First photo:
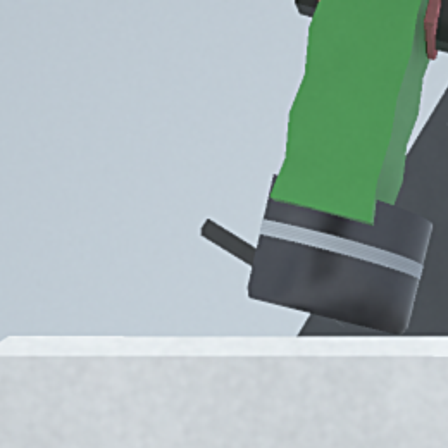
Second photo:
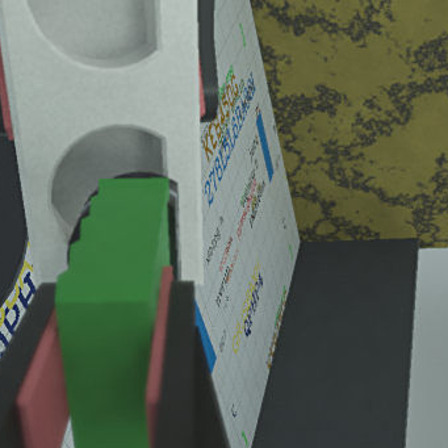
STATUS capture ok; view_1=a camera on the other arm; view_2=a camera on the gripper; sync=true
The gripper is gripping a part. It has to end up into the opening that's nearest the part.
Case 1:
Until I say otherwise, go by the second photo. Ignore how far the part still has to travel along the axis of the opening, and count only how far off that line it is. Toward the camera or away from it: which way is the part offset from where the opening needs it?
Away

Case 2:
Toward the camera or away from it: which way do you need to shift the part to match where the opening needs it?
Toward

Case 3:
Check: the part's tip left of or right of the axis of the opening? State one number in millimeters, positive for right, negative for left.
0.9

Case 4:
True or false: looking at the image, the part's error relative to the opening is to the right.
True

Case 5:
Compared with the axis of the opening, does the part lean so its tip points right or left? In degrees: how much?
13 degrees right

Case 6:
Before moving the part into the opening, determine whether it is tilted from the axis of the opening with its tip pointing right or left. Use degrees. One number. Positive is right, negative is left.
13

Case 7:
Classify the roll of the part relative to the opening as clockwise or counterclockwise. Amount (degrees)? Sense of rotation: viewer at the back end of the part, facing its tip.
0 degrees
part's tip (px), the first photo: [313, 313]
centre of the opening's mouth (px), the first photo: [332, 337]
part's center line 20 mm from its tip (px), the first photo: [350, 158]
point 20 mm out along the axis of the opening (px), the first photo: [331, 169]
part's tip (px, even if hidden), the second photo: [143, 231]
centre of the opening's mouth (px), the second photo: [123, 198]
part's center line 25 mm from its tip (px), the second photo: [132, 290]
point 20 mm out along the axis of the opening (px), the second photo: [140, 236]
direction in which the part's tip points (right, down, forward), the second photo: [-0.03, -0.47, 0.88]
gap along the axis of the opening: 3.0 mm
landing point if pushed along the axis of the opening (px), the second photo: [141, 225]
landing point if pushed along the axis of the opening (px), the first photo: [314, 337]
